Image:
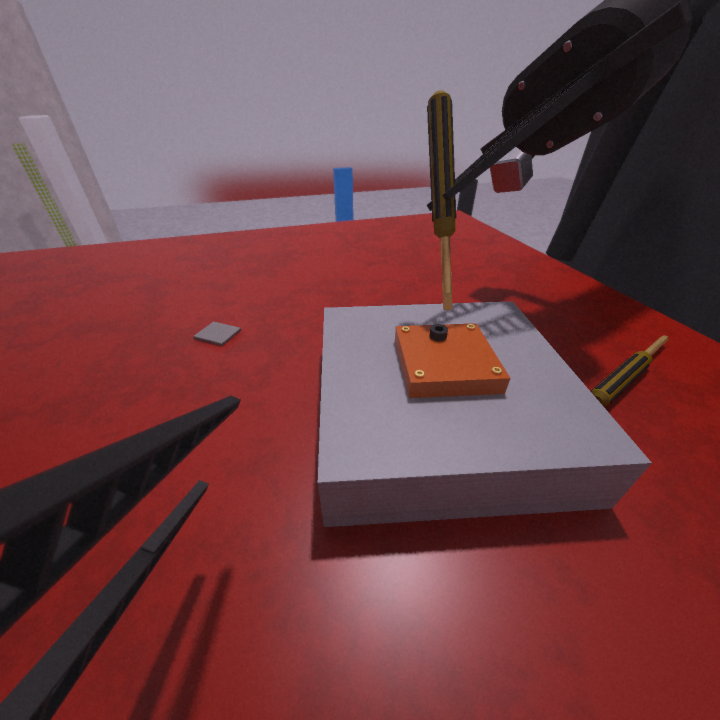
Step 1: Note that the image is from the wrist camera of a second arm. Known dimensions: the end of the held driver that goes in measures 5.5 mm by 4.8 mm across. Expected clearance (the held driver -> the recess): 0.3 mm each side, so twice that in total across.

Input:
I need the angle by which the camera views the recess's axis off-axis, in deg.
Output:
58

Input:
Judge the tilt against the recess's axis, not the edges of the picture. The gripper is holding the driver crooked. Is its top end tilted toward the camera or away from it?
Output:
away

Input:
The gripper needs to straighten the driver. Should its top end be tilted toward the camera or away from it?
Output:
toward

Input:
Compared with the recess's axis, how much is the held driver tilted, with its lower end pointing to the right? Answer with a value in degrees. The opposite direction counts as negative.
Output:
12

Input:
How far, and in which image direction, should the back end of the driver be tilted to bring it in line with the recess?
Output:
12° to the right

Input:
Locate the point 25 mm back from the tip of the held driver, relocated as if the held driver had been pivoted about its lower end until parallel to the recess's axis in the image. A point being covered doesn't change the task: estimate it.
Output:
x=454, y=270

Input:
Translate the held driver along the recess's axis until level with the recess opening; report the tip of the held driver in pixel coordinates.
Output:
x=445, y=322

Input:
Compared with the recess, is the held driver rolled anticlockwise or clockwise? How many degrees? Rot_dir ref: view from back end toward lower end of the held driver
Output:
Hard to tell from this view: somewhere between 17° clockwise and 30° anticlockwise. I'd look again from closer, or from another side.

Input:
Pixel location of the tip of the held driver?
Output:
x=447, y=309

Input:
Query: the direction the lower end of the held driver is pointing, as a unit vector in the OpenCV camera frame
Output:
[0.08, 0.99, 0.13]

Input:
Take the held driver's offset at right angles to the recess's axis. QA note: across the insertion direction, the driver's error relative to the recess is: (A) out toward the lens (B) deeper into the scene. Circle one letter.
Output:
B

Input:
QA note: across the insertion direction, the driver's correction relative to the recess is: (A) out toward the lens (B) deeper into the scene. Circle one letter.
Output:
A

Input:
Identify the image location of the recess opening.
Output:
x=439, y=328

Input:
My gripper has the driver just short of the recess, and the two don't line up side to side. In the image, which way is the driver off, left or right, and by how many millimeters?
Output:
Right, 3.1 mm

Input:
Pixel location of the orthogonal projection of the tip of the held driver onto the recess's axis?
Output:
x=441, y=316

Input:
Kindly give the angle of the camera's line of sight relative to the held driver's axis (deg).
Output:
90
